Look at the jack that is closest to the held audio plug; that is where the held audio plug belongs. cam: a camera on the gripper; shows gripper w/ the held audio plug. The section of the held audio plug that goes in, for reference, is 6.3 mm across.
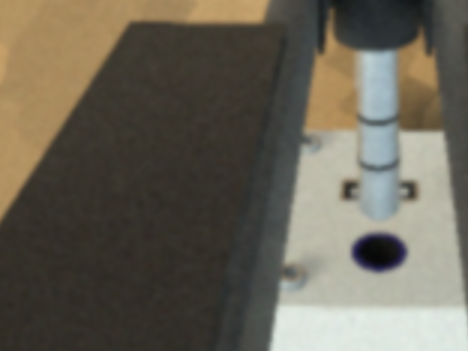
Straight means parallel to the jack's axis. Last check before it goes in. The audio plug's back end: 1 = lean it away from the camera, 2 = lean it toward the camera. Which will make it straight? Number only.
2
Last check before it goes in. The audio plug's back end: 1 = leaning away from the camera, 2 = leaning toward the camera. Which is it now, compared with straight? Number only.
1
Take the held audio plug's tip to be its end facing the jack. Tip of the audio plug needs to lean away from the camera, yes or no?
Yes
